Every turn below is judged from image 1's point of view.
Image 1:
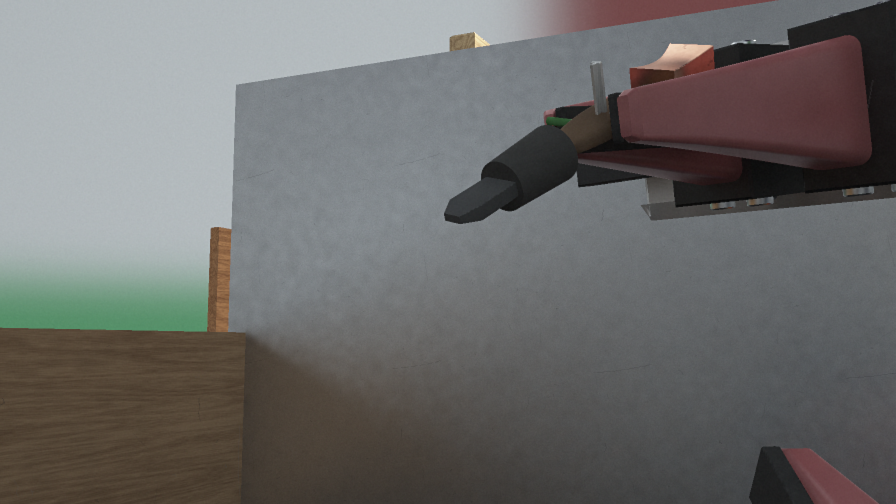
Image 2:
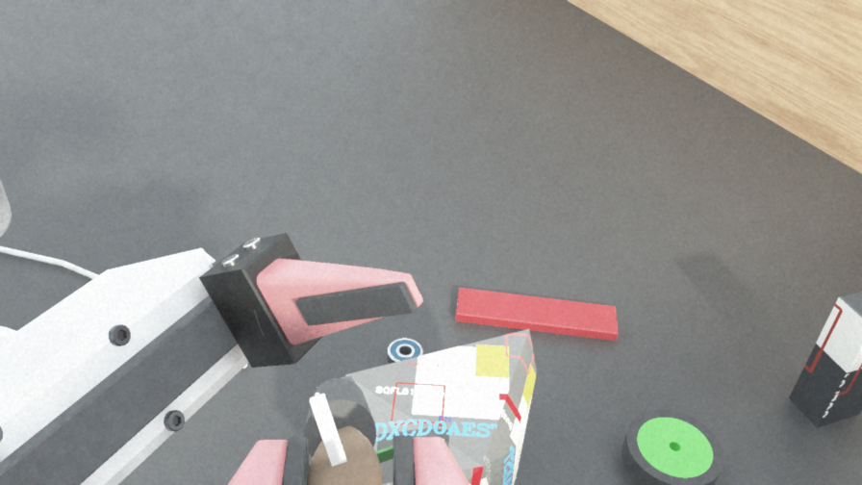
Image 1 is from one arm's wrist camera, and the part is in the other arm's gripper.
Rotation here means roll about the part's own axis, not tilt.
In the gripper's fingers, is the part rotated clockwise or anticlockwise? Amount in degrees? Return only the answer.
Clockwise, 17.4°
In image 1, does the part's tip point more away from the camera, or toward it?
Toward
